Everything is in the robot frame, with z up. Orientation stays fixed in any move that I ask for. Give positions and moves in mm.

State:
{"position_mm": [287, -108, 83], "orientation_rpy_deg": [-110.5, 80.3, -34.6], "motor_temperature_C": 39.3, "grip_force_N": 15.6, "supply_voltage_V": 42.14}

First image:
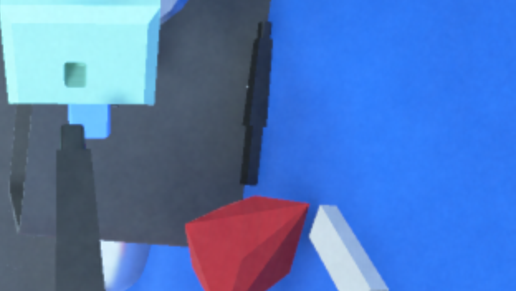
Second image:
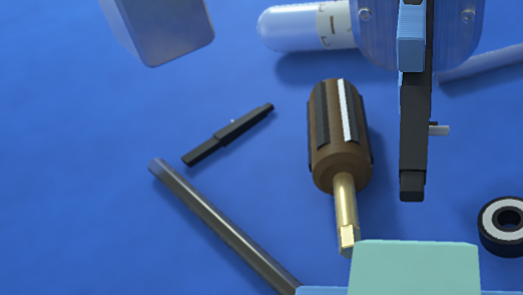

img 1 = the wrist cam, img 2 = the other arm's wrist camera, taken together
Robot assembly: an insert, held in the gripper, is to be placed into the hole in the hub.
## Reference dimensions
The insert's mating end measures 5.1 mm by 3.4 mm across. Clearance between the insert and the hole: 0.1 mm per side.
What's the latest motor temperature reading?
39.3 C
